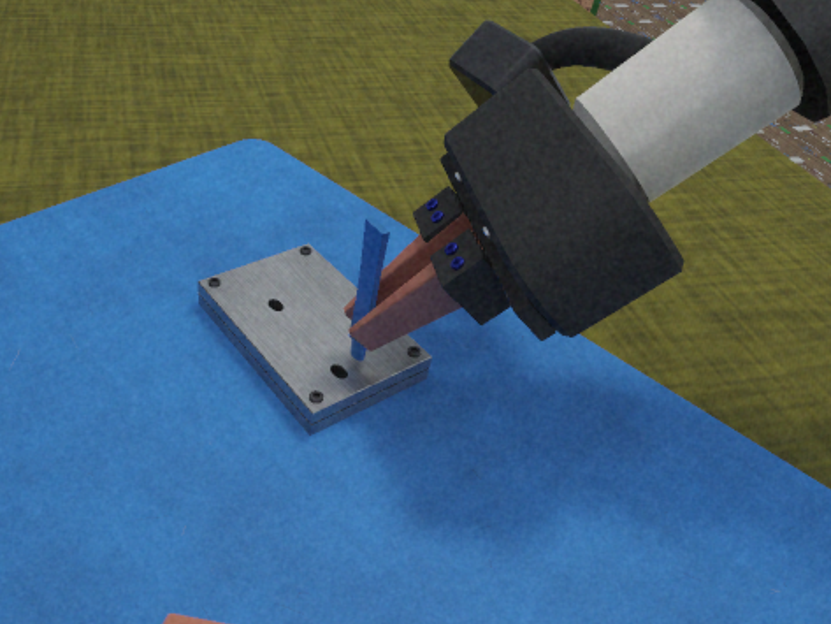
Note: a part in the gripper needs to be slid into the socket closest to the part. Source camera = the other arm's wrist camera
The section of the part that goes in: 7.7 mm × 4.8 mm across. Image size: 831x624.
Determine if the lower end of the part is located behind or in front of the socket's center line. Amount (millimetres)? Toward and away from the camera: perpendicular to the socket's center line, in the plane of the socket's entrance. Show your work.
Lower end at (357, 355), socket at (338, 371)
Gap along the axis ≈ 3.0 mm
Pushed straight in, it lands at (356, 360)
Its miss has a component of 13.4 px away from the viewer
Scale that way ≈ 1.75 px/mm
Offset = 13.4 / 1.75 = 7.7 mm
=> 7.7 mm behind
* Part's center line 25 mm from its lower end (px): (364, 307)
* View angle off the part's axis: 46°
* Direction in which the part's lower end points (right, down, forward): [-0.07, 0.73, 0.68]
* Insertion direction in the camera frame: [-0.07, 0.73, 0.68]
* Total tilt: 0°
